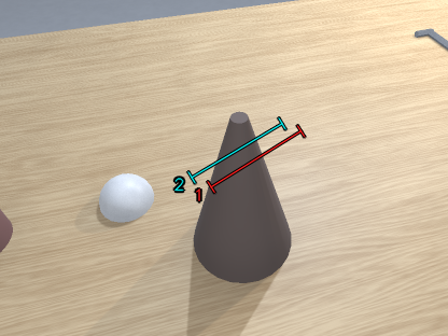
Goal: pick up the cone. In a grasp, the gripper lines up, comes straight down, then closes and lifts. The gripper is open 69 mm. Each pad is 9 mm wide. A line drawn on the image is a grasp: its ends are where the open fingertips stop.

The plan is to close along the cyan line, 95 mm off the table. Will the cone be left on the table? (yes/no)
no
